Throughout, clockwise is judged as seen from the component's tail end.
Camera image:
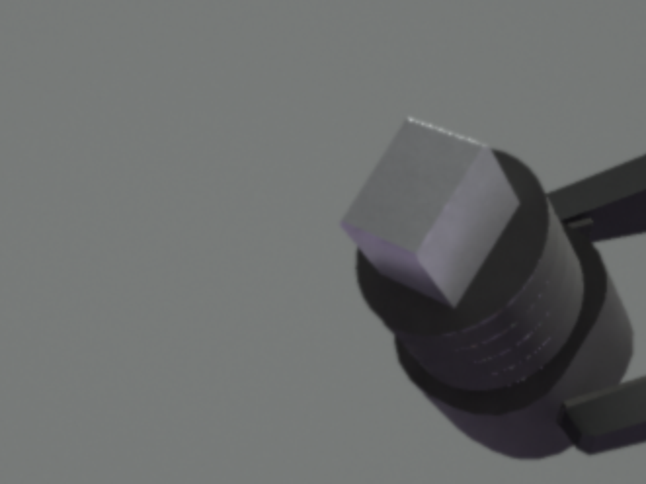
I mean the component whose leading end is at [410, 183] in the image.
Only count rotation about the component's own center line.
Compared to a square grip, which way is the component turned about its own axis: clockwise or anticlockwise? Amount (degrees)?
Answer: 27 degrees clockwise
